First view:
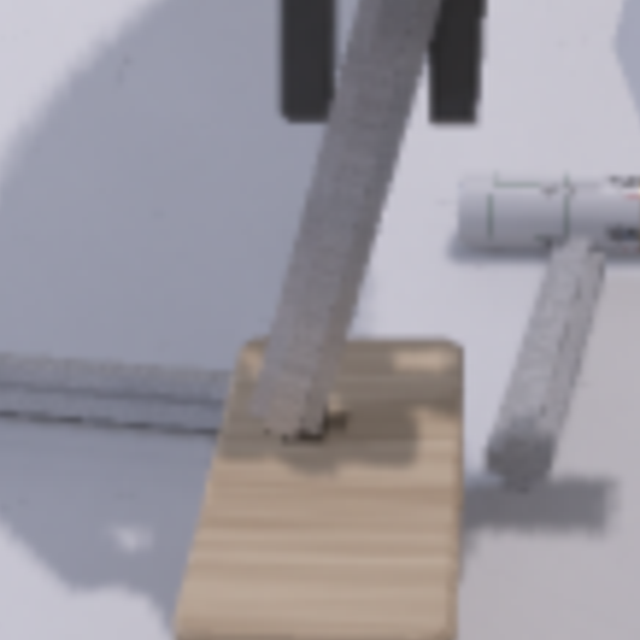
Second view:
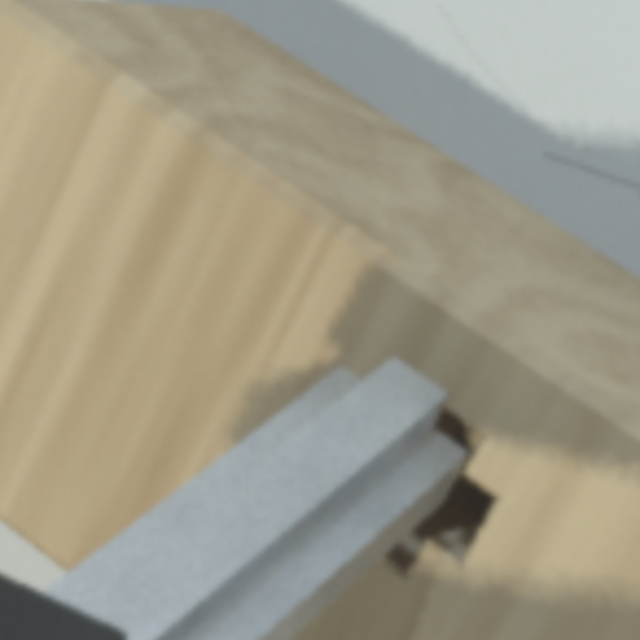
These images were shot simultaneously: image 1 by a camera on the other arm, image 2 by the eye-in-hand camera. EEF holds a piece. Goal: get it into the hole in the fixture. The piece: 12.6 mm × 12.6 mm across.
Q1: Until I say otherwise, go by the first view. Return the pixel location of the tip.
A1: [285, 417]
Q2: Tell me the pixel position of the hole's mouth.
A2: [307, 420]
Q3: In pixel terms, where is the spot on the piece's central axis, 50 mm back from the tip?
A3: [360, 149]
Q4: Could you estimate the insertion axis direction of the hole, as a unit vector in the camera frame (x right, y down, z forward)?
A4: [0.10, 0.93, 0.36]
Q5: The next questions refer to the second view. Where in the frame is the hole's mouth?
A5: [411, 485]
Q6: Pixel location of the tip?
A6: [392, 433]
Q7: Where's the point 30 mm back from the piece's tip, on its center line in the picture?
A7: [193, 598]
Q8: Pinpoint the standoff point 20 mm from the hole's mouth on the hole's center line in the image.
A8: [287, 517]
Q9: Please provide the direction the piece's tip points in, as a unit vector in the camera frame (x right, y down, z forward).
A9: [0.49, -0.44, 0.75]
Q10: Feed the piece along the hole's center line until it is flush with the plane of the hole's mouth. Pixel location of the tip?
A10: [405, 430]
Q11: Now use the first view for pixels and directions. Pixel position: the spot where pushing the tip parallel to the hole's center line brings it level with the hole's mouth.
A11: [285, 428]
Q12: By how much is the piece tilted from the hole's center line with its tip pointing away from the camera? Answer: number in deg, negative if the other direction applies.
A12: -6
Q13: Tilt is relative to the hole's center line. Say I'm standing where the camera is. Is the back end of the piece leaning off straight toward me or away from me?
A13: Away
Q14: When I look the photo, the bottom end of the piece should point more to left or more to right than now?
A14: right
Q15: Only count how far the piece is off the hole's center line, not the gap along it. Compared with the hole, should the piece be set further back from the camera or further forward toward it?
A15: Further back
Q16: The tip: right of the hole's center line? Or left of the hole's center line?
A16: left
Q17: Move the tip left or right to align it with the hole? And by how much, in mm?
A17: right, 4 mm
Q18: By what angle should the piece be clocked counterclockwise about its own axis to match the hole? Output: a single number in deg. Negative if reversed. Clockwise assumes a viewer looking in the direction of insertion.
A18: 4
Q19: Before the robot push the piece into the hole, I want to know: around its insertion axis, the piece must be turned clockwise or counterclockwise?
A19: Counterclockwise
